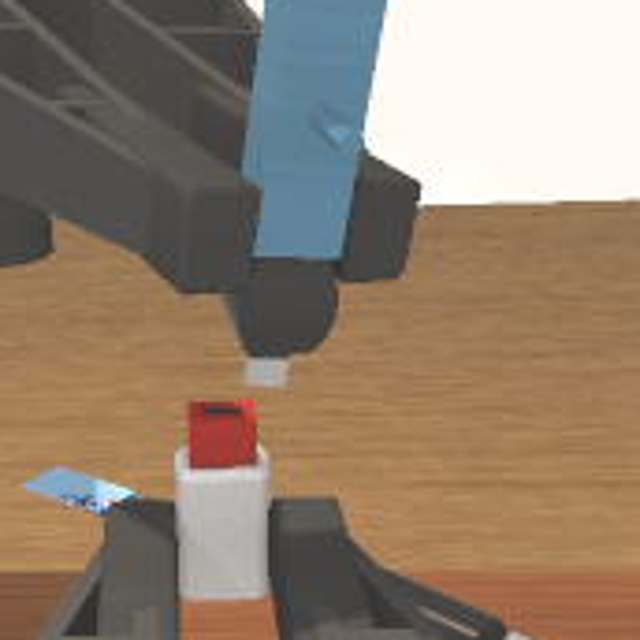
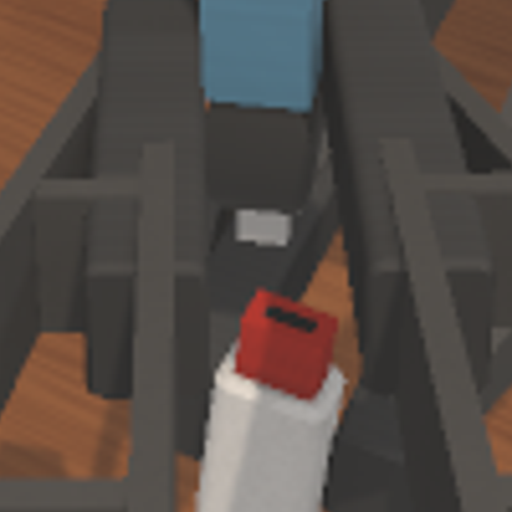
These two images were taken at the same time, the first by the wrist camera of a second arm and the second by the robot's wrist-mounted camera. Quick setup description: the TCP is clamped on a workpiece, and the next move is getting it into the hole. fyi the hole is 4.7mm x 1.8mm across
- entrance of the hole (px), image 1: (221, 411)
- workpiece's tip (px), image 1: (263, 383)
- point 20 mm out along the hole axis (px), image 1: (220, 242)
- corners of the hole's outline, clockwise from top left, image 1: (200, 407), (242, 406), (243, 414), (200, 415)
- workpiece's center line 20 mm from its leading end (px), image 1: (291, 205)
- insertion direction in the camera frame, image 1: [0.03, 0.88, 0.47]
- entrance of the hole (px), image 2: (290, 319)
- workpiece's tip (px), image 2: (263, 238)
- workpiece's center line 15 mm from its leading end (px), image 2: (263, 91)
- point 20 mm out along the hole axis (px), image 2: (323, 129)
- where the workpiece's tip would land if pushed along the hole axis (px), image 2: (256, 282)
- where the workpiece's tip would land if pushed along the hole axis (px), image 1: (262, 423)
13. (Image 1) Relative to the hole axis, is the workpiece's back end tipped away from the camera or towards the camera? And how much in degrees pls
1° away
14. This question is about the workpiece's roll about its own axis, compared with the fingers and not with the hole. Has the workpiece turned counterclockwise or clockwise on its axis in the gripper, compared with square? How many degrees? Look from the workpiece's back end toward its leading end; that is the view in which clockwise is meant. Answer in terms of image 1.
Unclear from this view: probably between 18° clockwise and 17° counterclockwise. I'd look again from closer, or from another side.
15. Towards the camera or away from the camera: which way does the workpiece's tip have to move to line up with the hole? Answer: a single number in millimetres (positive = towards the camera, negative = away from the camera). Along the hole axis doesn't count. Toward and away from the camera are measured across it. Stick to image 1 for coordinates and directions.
-2.8
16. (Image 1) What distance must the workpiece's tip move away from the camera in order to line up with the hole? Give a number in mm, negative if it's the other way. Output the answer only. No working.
2.8
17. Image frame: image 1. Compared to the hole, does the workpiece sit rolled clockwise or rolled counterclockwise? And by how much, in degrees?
Can't tell exactly from this view: somewhere between 12° clockwise and 23° counterclockwise. A closer look or another angle would help.
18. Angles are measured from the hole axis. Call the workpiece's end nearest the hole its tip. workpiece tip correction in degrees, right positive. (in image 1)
7
